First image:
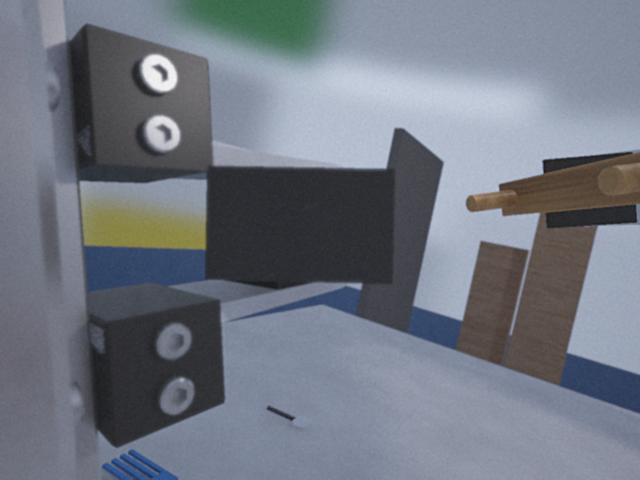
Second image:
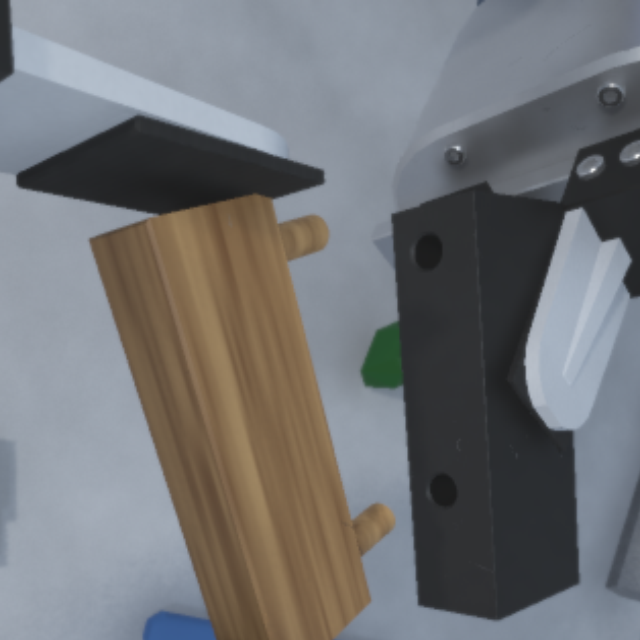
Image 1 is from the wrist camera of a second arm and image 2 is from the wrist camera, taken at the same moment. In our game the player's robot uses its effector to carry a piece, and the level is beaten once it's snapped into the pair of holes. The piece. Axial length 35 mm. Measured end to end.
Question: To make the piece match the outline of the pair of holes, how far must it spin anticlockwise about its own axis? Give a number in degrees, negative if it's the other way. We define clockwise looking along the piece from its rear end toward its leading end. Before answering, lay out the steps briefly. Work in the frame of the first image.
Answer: Across its leading end, its midline runs from (520, 184) to (523, 206)
Matched to the pair of holes, that would run from (520, 184) to (523, 206)
So it's rolled about 0°
Answer: 0

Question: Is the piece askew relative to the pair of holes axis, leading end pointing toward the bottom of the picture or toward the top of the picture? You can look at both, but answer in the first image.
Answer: Down

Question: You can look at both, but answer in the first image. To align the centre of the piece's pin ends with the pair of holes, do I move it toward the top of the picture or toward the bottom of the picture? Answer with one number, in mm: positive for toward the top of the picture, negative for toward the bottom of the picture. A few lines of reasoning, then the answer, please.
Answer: Leading end at (522, 195), pair of holes at (377, 235)
Gap along the axis ≈ 31.9 mm
Pushed straight in, it lands at (378, 192)
Its miss has a component of 42.9 px toward the top of the picture
Scale that way ≈ 4.44 px/mm
Offset = 42.9 / 4.44 = 9.7 mm
Answer: -9.7

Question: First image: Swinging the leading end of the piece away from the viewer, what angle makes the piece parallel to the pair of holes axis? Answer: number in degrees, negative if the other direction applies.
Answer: 15

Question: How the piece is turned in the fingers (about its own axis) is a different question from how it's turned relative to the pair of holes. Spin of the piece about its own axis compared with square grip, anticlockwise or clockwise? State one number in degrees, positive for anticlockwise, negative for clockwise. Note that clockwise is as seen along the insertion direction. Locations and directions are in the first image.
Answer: 2

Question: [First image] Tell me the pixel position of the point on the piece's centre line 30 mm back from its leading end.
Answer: (630, 181)

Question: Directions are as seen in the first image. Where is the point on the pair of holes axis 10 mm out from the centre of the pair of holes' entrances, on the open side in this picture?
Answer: (421, 236)

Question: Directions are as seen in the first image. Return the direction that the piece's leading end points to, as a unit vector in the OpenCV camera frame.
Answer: [-0.97, 0.14, -0.21]

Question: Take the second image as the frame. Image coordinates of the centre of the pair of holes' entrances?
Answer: (433, 373)

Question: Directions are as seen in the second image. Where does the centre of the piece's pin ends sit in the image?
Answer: (351, 382)

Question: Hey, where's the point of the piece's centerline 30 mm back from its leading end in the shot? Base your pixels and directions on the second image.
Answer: (218, 458)

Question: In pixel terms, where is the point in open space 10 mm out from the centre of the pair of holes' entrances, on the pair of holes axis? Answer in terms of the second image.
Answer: (397, 377)

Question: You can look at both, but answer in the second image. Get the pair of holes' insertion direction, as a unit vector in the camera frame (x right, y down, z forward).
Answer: [0.76, -0.16, 0.63]

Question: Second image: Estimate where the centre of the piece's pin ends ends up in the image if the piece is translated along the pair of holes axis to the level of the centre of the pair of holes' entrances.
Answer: (480, 368)
